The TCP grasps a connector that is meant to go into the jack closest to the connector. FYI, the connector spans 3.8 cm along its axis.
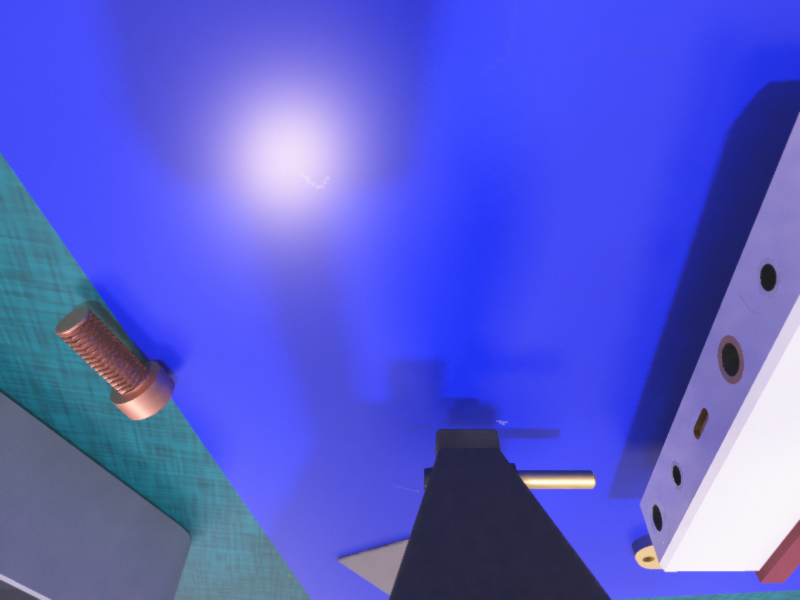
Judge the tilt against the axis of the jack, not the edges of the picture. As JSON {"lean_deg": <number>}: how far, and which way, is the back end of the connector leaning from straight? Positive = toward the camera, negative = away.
{"lean_deg": 4}
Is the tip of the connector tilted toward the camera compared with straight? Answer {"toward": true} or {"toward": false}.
{"toward": false}
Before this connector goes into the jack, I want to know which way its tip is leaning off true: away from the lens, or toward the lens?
Away from the lens
